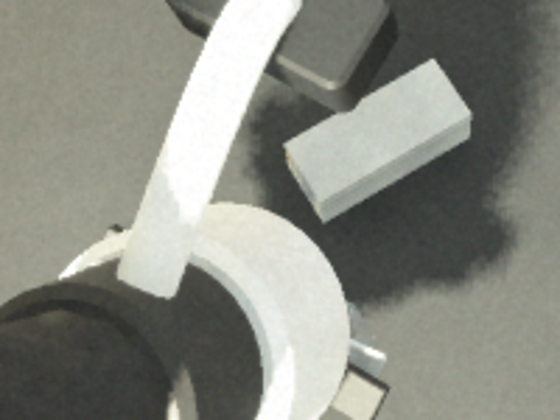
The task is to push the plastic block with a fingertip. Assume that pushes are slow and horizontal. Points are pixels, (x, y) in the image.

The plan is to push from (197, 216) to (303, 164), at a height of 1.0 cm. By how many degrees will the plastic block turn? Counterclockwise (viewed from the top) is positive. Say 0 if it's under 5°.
0
